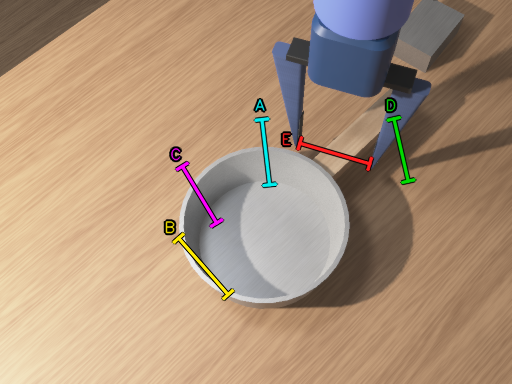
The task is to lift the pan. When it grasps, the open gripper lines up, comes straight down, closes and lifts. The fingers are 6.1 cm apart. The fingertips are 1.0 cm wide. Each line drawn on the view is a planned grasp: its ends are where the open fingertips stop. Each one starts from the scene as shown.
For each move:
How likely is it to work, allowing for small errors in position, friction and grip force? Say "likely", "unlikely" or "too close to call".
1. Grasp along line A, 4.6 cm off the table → unlikely
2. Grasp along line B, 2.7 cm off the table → unlikely
